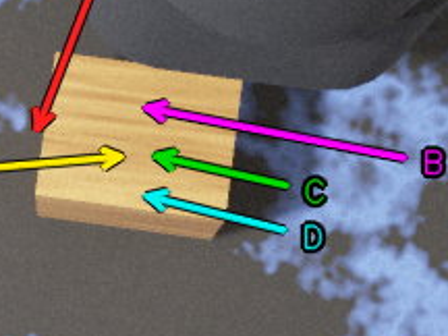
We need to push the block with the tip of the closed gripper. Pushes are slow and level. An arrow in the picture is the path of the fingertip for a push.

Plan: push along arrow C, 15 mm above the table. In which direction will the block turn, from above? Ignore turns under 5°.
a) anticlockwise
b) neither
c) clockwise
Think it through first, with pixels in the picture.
The push goes from (286, 185) to (156, 156).
In the picture, it goes mostly left.
The center of mass is at (136, 149).
The push's line passes through the center of mass.
Pushing left, through the center of mass, slides it with almost no turn.
Answer: b
